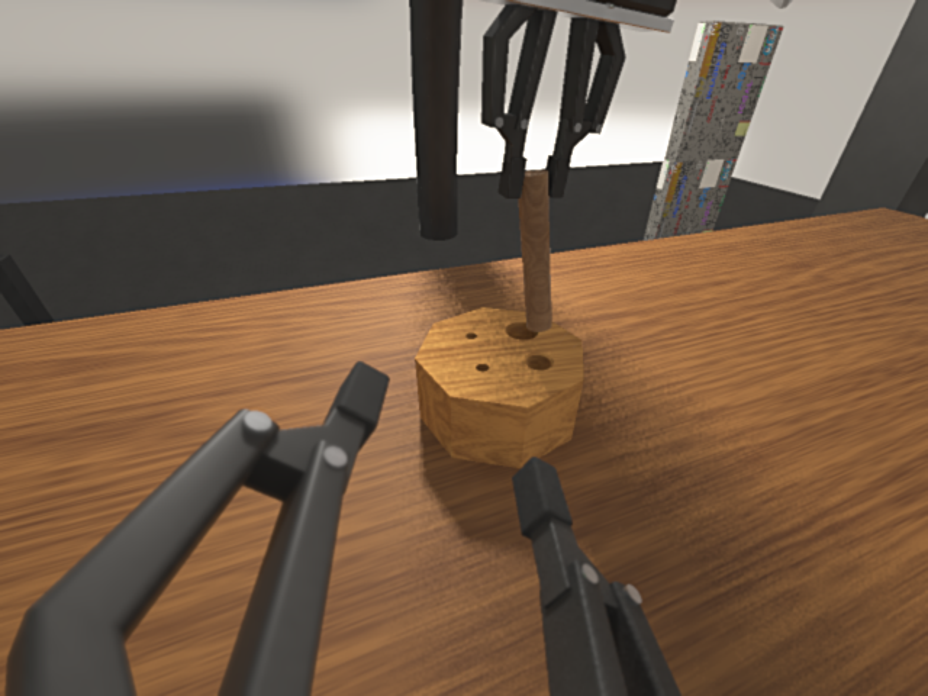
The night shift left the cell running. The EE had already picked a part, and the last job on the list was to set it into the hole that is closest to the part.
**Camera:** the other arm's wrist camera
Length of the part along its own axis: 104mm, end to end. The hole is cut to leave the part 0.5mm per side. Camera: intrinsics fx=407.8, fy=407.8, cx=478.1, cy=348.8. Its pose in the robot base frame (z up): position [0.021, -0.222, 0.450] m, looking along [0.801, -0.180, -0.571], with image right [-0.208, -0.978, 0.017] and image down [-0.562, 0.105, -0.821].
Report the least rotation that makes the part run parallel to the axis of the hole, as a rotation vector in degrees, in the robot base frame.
[7, -4, 0]
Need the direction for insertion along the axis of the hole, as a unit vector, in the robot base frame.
[0.00, 0.00, -1.00]
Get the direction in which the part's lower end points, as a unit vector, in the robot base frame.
[-0.07, -0.13, -0.99]
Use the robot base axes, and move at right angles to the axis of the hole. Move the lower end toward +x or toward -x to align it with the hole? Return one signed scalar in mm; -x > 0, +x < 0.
11.2
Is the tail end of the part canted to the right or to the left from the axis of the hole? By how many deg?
8 degrees left
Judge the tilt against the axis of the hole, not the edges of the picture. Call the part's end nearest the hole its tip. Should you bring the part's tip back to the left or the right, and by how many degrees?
The left, 8°
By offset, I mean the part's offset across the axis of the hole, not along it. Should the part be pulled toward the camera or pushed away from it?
pulled
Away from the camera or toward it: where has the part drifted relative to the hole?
Away from it
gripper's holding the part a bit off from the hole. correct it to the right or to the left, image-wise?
to the right
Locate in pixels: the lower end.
(539, 325)
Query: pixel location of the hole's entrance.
(538, 361)
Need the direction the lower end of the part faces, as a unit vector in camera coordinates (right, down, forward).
[0.12, 0.84, 0.53]
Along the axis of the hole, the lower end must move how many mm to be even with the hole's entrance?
23.8 mm
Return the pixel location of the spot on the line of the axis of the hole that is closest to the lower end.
(542, 334)
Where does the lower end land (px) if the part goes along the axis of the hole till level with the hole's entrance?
(536, 352)
